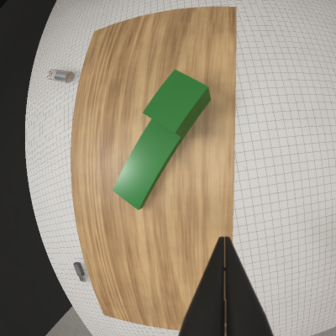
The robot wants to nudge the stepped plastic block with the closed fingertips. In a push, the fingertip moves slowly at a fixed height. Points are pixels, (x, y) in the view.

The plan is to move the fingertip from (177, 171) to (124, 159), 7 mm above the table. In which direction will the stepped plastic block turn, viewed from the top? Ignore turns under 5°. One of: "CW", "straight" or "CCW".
CW
